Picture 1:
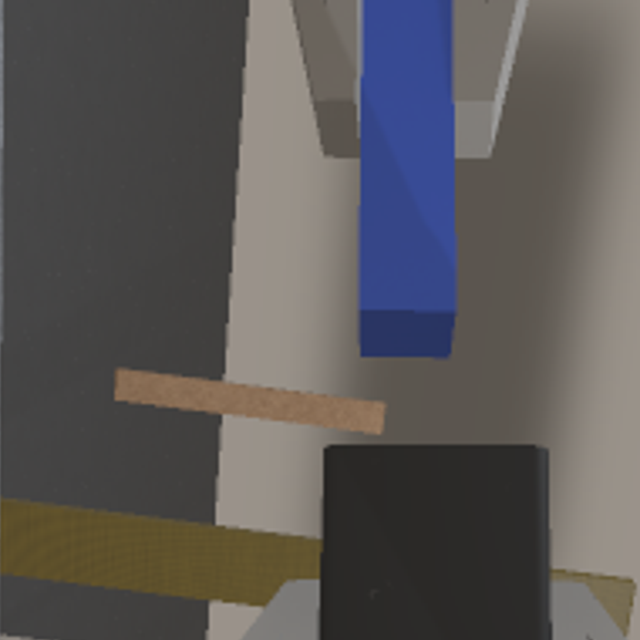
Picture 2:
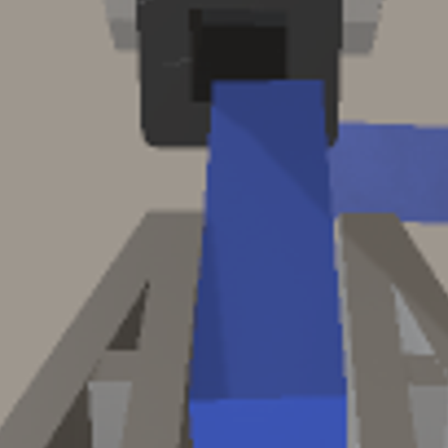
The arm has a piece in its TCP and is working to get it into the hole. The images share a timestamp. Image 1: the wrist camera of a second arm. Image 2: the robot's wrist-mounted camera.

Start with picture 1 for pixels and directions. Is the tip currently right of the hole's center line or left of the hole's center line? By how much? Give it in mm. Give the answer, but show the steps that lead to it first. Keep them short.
Tip at [406, 334], hole at [436, 485]
Gap along the axis ≈ 17.0 mm
Pushed straight in, it lands at [404, 485]
Its miss has a component of 31.8 px left
Scale that way ≈ 9.67 px/mm
Offset = 31.8 / 9.67 = 3.3 mm
Final answer: 3.3 mm left

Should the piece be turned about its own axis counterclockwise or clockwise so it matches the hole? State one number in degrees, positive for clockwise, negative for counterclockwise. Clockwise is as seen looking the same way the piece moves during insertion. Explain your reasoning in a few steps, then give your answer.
Across its tip, its midline runs from [359, 333] to [452, 336]
Matched to the hole, that would run from [359, 335] to [453, 334]
So it's rolled about 3° counterclockwise
Final answer: +3
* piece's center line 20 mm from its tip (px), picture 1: [406, 170]
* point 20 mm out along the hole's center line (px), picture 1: [437, 309]
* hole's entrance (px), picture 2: [239, 57]
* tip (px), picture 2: [269, 130]
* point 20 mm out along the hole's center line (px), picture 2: [234, 143]
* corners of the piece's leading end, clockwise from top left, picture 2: [213, 82], [321, 79], [323, 175], [220, 179]
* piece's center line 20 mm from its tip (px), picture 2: [270, 238]
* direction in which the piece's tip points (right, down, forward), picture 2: [-0.02, -0.54, 0.84]
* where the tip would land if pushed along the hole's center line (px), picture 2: [271, 58]
